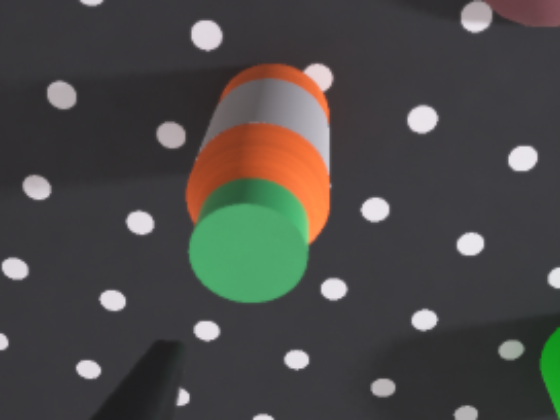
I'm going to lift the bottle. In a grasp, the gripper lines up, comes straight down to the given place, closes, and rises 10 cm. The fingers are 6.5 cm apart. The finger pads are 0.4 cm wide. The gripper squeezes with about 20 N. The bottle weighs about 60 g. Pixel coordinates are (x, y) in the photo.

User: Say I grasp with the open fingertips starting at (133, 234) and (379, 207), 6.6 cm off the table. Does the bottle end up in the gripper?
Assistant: Yes.
